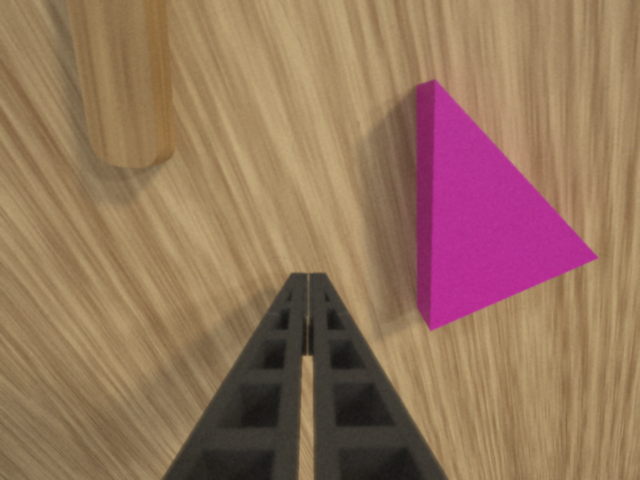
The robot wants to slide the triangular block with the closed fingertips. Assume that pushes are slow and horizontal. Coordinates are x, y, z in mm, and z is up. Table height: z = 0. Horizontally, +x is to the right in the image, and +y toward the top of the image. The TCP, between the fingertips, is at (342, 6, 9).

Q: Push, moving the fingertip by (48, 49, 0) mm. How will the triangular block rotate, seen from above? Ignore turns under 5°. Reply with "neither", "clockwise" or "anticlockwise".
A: clockwise

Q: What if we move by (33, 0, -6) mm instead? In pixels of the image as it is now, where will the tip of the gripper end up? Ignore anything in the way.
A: (397, 279)
